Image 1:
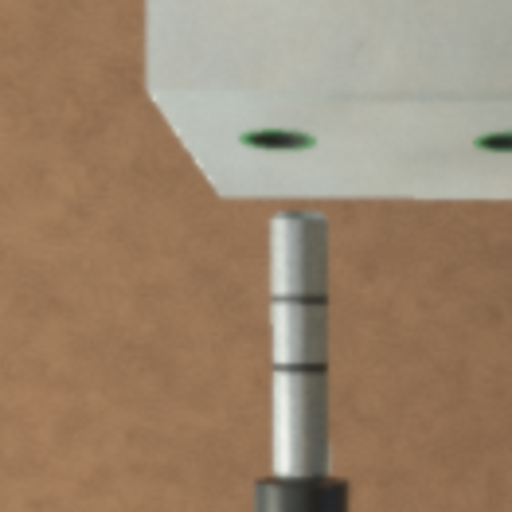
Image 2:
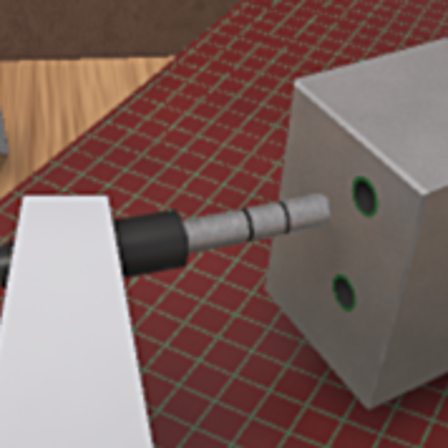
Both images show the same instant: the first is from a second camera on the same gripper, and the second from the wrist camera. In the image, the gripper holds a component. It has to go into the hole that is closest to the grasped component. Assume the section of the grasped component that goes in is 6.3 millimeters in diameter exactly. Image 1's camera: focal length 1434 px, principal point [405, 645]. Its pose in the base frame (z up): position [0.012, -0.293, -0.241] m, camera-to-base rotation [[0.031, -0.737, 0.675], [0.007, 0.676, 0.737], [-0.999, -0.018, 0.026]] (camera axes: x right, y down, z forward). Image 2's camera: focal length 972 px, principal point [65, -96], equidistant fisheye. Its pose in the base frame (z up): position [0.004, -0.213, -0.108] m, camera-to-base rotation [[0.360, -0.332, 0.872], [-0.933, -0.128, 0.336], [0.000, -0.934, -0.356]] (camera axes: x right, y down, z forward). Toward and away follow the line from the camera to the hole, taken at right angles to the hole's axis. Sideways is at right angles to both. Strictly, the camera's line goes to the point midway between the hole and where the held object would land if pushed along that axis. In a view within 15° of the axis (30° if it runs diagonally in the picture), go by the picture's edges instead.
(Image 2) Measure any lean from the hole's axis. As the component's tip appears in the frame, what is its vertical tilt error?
Tip tilted down

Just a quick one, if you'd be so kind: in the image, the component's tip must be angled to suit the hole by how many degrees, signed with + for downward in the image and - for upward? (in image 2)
-6°

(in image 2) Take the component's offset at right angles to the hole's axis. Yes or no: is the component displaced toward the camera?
No

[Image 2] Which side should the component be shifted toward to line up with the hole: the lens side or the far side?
the lens side

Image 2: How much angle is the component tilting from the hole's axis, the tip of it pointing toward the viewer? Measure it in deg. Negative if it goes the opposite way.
6

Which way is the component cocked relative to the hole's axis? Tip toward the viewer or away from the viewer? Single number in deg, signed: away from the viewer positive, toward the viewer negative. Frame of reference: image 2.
-6
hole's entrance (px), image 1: [278, 140]
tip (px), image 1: [299, 211]
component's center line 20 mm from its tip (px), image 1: [301, 393]
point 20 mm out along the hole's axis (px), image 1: [276, 326]
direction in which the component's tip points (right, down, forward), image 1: [0.01, -0.97, -0.23]
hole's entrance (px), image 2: [364, 196]
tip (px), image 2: [326, 208]
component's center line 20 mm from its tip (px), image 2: [229, 228]
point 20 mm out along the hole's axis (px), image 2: [277, 226]
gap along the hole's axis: 7.0 mm
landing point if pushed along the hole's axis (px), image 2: [355, 198]
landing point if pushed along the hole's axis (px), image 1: [300, 146]

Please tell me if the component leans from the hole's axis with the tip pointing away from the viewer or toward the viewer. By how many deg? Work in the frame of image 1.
8 degrees toward

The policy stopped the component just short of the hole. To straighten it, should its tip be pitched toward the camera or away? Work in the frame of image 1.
Its tip should be pitched away from the camera.
